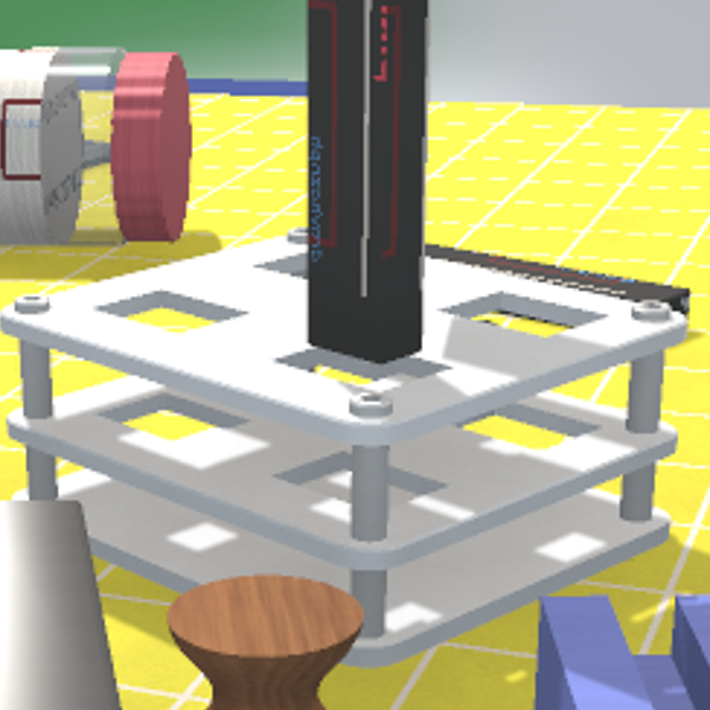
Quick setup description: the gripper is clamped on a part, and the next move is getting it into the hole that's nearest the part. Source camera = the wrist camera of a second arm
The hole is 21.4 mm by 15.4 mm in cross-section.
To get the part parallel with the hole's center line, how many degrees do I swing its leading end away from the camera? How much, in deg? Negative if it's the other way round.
0
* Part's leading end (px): [364, 349]
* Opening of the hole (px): [361, 364]
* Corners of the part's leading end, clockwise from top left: [311, 345], [348, 334], [417, 353], [381, 364]
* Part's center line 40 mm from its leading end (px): [367, 63]
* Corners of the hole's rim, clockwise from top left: [270, 360], [344, 338], [454, 367], [379, 392]
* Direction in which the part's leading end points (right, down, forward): [0.05, 0.91, 0.41]
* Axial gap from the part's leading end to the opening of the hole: 1.8 mm
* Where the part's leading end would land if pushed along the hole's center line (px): [364, 361]
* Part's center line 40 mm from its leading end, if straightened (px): [368, 63]
